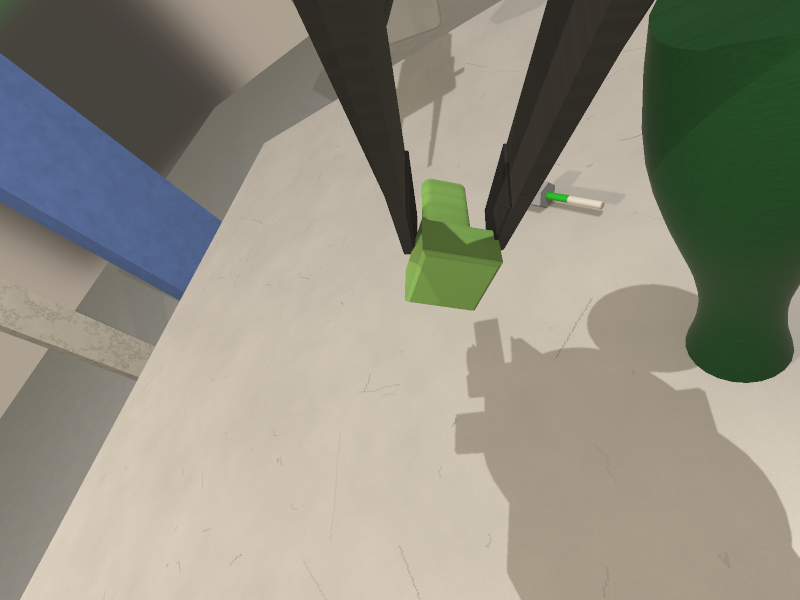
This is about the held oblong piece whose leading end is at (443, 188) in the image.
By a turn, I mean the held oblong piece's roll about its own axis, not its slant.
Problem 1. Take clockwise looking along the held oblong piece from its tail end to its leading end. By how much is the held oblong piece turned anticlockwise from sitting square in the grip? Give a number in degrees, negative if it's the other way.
-16.6

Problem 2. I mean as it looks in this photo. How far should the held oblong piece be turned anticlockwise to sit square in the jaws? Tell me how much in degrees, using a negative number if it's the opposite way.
+16.6

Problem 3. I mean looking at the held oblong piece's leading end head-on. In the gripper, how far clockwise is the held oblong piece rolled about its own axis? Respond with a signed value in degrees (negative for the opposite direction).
-16.6
